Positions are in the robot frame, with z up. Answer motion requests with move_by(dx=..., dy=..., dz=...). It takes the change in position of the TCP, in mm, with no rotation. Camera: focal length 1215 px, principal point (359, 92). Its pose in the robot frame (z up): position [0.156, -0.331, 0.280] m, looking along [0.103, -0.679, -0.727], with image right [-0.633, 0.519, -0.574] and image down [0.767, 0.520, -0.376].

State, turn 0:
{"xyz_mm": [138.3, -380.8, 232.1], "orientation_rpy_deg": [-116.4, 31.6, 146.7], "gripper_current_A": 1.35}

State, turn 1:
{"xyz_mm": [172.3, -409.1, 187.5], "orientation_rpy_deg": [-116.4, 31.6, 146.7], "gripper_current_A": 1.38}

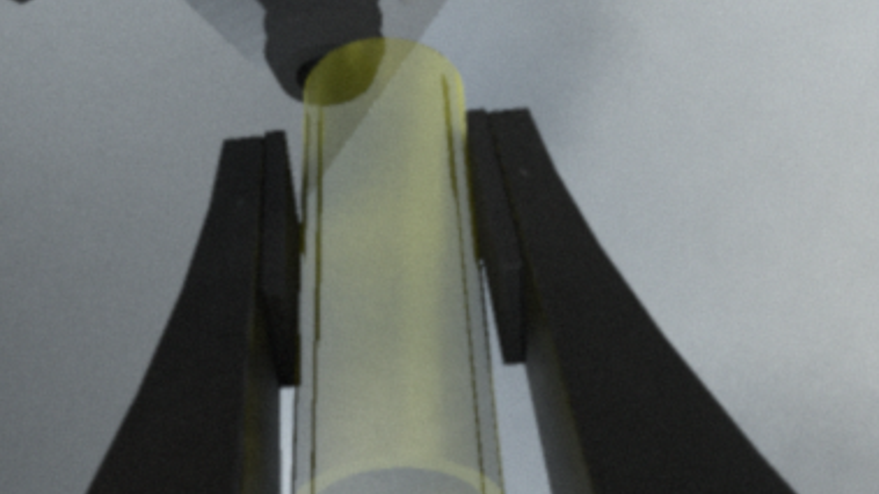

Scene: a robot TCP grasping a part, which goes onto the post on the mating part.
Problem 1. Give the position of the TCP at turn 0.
[138.3, -380.8, 232.1]
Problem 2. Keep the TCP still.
move_by(dx=0.0, dy=0.0, dz=0.0)
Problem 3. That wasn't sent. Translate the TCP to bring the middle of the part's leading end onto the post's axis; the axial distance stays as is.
move_by(dx=4.1, dy=-2.8, dz=3.3)
